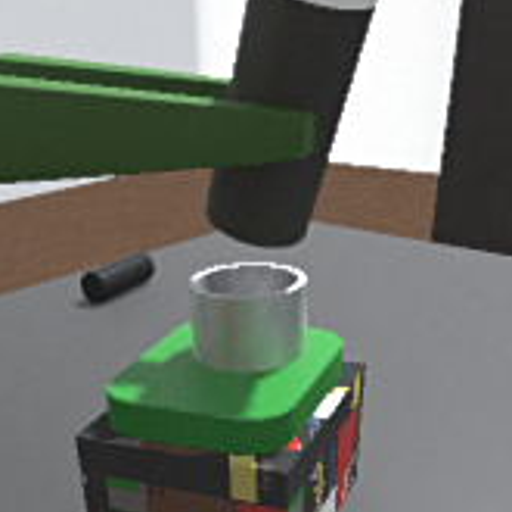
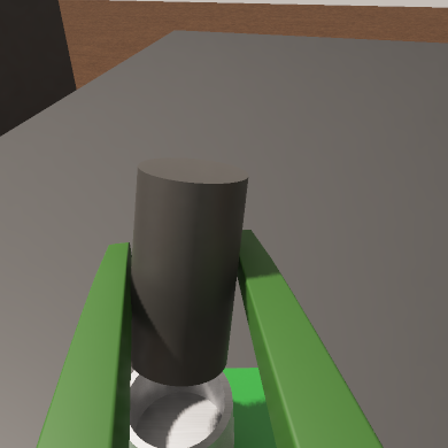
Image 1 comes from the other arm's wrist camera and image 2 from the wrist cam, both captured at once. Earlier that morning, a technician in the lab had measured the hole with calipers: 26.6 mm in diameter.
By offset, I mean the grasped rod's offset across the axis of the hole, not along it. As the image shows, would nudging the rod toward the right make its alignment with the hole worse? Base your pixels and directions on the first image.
Yes
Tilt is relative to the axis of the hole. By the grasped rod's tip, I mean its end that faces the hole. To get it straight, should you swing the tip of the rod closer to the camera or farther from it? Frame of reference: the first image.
closer
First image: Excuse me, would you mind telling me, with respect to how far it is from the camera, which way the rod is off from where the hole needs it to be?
Too near the camera
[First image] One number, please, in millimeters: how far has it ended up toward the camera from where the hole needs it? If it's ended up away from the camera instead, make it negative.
+2.5 mm
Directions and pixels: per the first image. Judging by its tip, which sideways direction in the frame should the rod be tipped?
Right
